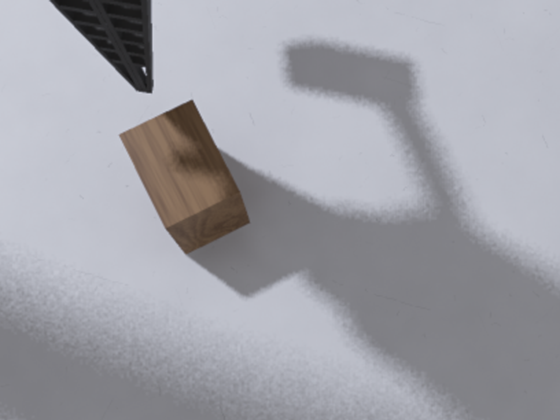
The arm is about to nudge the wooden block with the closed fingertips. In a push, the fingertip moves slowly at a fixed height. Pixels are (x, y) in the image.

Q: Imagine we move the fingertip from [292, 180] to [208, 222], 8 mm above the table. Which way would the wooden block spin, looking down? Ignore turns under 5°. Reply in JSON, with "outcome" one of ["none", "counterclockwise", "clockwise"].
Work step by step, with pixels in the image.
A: In the image, it goes mostly left.
The center of mass is at [188, 181]. Projected to the push's height, it's at [194, 193].
The push's line passes below the center of mass.
Pushing left, below the center of mass, turns it clockwise.
Answer: {"outcome": "clockwise"}
